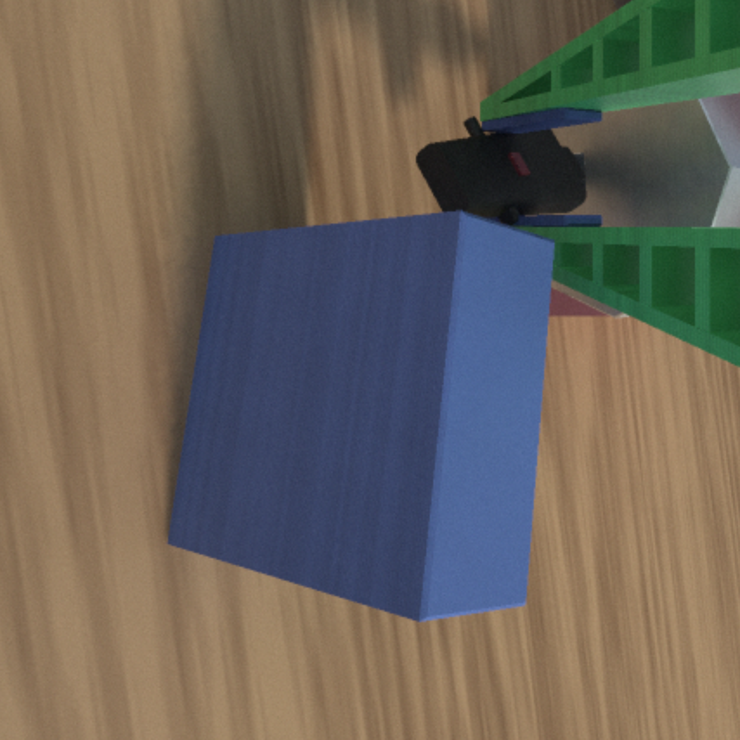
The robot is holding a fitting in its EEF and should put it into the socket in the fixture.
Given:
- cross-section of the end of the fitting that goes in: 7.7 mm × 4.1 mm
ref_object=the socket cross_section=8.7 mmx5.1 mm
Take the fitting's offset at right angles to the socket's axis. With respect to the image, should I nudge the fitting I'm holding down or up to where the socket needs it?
down
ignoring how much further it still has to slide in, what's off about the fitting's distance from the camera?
it's too close
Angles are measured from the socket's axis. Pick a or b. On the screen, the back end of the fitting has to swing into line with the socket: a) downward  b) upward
b
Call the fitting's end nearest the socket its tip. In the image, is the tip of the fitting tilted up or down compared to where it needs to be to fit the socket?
up
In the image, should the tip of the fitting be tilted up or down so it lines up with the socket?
down
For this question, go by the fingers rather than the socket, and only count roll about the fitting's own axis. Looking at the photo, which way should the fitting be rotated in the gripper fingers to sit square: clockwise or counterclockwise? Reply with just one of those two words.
clockwise
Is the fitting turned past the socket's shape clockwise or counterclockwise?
counterclockwise
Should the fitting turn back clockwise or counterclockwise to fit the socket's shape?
clockwise
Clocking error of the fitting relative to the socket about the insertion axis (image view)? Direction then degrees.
CCW 26 deg
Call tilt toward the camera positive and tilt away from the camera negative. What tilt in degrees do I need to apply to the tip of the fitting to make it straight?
+12°
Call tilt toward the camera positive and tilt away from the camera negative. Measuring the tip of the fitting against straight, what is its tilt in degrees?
-12°
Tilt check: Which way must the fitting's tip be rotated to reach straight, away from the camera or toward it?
The tip must be rotated 12° toward the camera.
